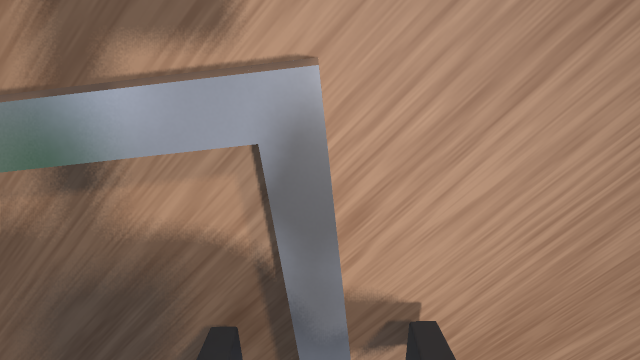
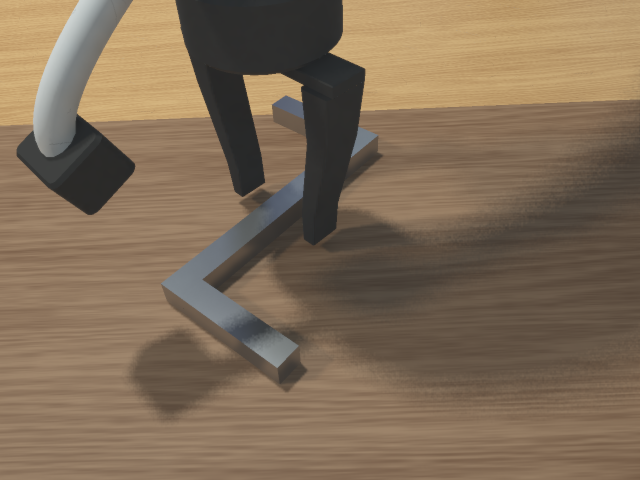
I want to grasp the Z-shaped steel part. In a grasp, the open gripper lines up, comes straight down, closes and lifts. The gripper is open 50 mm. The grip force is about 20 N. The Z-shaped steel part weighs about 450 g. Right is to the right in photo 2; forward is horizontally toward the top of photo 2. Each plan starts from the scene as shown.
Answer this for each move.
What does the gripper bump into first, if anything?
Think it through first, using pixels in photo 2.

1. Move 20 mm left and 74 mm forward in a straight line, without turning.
Path of the gripper's tip: (283, 209) to (257, 133)
Height above the table: 8 mm to 8 mm
After 22 mm, a finger hits the Z-shaped steel part at (294, 203).
Answer: The Z-shaped steel part

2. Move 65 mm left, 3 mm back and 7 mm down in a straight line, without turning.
Path of the gripper's tip: (283, 209) to (171, 224)
Height above the table: 8 mm to 1 mm
After 24 mm, a finger hits the Z-shaped steel part at (259, 232).
Answer: The Z-shaped steel part

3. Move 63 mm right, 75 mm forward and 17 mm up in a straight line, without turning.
Path of the gripper's tip: (283, 209) to (385, 105)
Height above the table: 8 mm to 25 mm
Nothing is in the way.
Answer: Nothing
